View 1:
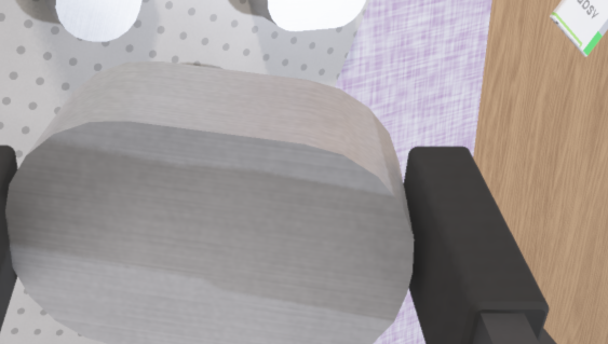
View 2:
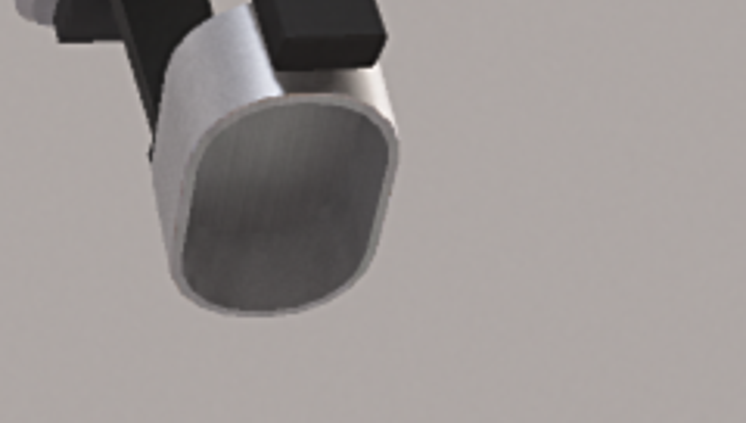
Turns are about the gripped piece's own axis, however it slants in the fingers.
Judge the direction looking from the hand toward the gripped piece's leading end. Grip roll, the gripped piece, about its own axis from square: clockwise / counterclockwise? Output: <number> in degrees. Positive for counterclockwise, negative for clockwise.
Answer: -5

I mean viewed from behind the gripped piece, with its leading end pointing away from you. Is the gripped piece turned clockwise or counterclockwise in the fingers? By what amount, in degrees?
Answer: clockwise, 5 degrees

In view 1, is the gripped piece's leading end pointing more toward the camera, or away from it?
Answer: away
